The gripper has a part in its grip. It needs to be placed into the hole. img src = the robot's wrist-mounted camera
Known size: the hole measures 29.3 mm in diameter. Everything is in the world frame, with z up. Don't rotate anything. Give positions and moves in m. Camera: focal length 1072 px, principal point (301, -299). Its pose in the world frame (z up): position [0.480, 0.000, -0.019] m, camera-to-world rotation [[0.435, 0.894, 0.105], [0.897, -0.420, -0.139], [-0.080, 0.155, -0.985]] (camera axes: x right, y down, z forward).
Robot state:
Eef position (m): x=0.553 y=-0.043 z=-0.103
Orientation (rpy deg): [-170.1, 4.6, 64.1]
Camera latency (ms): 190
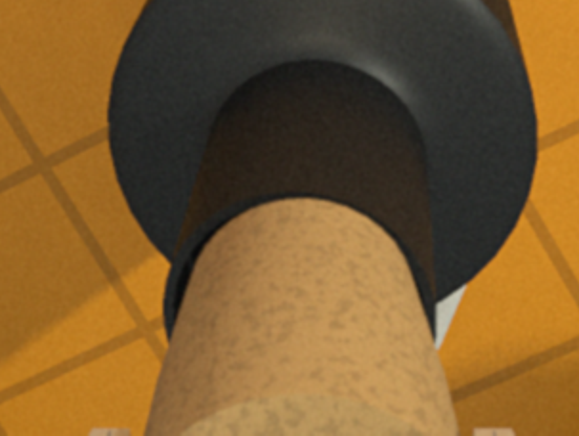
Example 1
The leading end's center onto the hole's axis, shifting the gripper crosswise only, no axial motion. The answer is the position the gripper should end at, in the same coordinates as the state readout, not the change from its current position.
x=0.557 y=-0.046 z=-0.103
